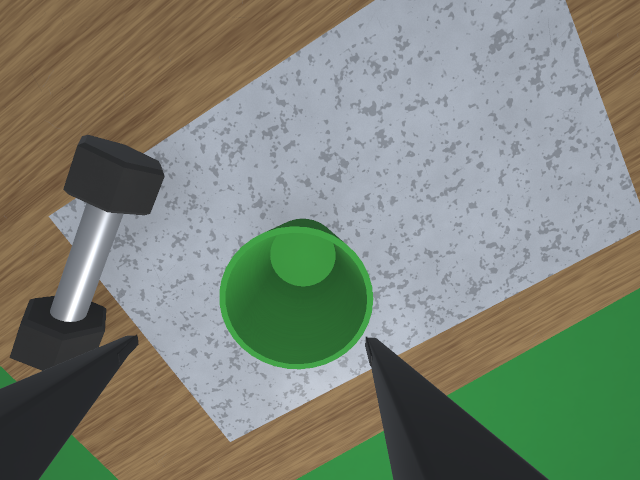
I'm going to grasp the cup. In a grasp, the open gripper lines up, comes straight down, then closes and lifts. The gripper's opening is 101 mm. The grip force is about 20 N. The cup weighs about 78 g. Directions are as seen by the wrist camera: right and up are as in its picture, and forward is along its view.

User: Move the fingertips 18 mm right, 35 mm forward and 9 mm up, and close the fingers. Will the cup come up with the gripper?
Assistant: No

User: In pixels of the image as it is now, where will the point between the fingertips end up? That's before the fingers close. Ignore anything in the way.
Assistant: (297, 305)

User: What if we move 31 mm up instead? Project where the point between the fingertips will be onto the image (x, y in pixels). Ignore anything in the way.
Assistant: (252, 270)

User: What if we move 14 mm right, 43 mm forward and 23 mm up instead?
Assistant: (292, 278)

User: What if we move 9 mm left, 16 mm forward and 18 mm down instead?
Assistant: (240, 366)

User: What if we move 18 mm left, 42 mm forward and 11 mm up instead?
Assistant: (235, 299)

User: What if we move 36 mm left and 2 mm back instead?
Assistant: (168, 342)

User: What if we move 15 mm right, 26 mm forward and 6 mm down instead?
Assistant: (291, 337)

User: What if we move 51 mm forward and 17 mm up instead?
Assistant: (269, 287)

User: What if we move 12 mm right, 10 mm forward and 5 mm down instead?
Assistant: (281, 344)
